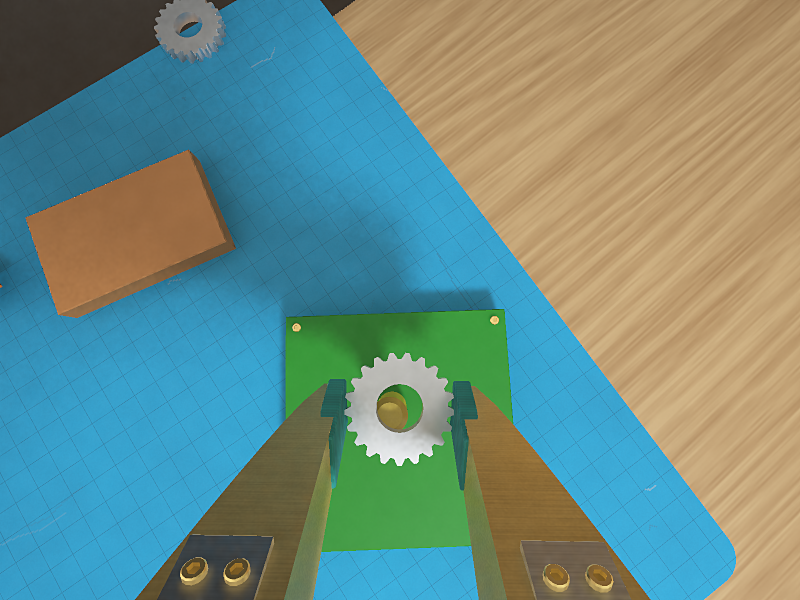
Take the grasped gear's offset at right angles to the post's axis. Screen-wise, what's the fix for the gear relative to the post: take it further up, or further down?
Take it further down on the screen.

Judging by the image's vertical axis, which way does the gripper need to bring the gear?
Down

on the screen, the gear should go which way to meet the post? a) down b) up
a

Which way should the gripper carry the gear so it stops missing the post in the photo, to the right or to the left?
It should carry it to the left.
